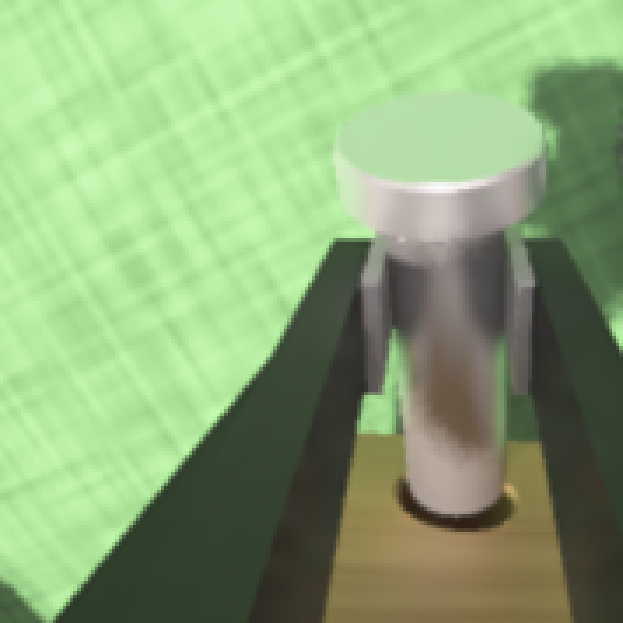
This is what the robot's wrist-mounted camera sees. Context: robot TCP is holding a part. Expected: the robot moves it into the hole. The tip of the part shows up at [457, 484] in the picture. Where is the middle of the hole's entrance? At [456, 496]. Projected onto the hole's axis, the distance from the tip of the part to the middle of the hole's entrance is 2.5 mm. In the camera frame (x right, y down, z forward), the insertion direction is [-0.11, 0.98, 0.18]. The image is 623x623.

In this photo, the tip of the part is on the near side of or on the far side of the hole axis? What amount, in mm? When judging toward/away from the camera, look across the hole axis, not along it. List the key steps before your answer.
Tip at [457, 484], hole at [456, 496]
Gap along the axis ≈ 2.5 mm
Pushed straight in, it lands at [456, 497]
Its miss has a component of 1.5 px to the near side
Scale that way ≈ 3.44 px/mm
Offset = 1.5 / 3.44 = 0.4 mm
So: 0.4 mm to the near side

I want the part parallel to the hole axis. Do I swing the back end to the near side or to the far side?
far side
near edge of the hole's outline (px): [452, 527]
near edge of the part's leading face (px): [455, 513]
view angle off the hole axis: 58 degrees
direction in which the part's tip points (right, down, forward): [0.04, 0.89, 0.46]
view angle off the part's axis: 41 degrees
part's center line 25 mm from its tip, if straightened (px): [477, 334]
